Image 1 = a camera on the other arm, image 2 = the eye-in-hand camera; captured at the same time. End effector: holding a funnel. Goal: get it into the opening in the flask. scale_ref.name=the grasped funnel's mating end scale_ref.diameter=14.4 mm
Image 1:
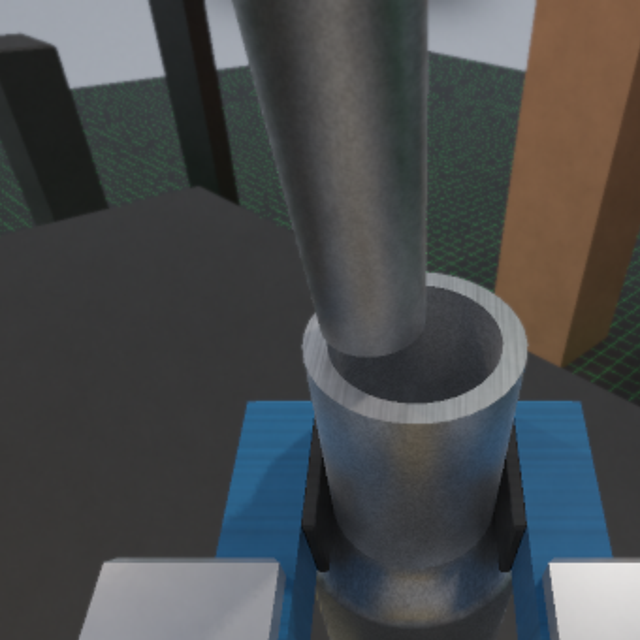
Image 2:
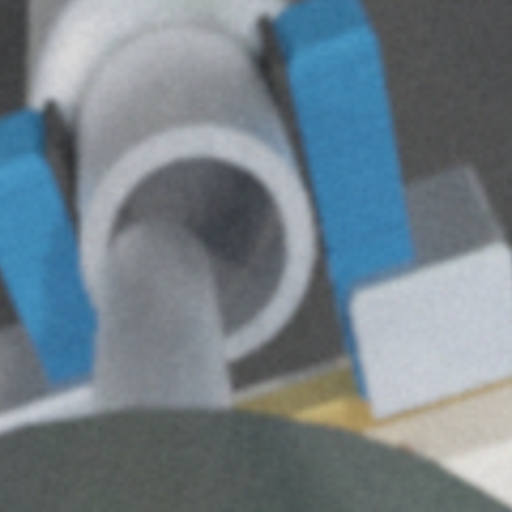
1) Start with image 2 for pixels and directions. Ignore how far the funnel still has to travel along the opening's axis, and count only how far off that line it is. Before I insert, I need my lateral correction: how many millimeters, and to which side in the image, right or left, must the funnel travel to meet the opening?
4.6 mm, right
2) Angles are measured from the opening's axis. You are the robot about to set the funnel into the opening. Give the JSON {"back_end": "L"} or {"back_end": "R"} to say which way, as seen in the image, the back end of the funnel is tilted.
{"back_end": "L"}
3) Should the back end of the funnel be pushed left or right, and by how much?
Right, 3°
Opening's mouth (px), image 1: (415, 338)
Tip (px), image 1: (372, 320)
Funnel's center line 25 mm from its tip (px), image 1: (339, 54)
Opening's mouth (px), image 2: (197, 254)
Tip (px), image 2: (157, 276)
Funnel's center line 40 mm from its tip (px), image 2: (163, 488)
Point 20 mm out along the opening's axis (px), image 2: (212, 341)
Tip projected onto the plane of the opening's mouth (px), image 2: (156, 266)
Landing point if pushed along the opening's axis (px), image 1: (373, 337)
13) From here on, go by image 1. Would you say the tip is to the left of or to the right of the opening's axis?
Left
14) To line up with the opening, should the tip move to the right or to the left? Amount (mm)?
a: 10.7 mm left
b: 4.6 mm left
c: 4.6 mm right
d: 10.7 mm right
c
